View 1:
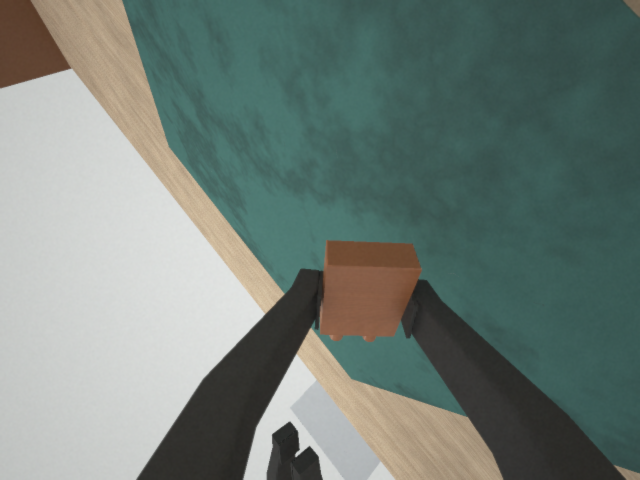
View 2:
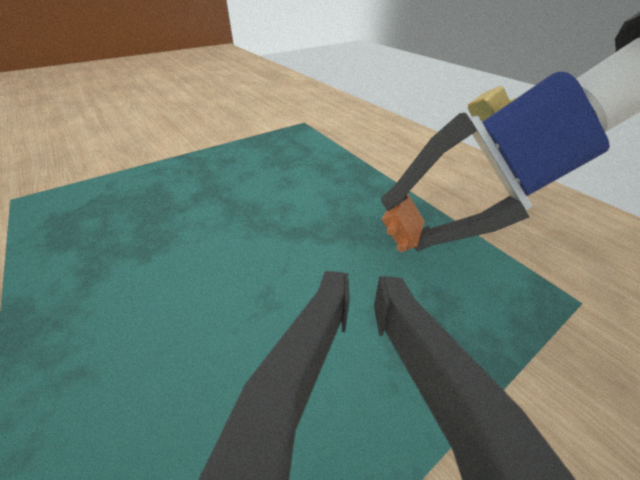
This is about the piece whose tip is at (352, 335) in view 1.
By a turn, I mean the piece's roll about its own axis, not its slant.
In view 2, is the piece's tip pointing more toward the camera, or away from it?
toward
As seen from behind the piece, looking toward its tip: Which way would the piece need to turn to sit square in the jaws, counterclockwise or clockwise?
clockwise
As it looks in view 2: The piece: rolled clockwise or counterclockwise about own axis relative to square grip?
clockwise
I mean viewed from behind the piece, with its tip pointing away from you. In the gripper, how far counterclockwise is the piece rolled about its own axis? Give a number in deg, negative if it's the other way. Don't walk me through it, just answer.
4.3
